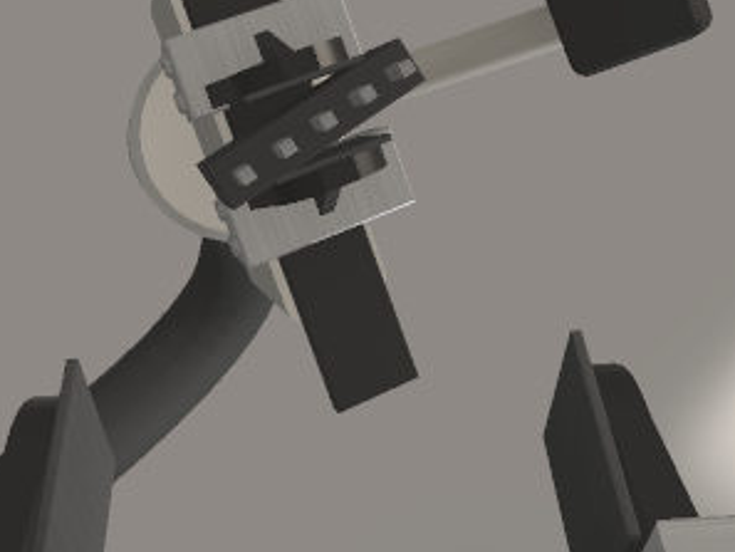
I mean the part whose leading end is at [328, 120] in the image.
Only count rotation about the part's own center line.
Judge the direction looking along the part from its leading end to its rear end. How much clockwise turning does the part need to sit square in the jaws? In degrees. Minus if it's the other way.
+13
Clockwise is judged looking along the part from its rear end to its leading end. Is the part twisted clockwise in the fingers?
Yes
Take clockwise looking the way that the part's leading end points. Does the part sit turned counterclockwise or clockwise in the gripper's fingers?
Clockwise
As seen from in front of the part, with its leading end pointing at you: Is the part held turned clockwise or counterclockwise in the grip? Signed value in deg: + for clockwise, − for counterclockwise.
-13
